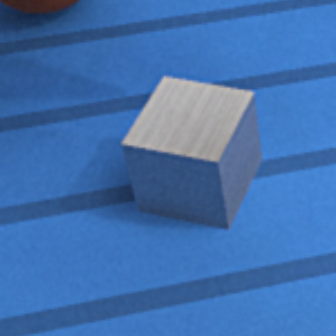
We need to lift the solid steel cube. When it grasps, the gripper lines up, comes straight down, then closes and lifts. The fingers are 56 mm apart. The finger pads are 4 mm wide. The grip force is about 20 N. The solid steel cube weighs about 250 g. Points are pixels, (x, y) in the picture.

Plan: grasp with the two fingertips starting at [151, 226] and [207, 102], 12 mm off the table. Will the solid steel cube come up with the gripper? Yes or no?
Yes
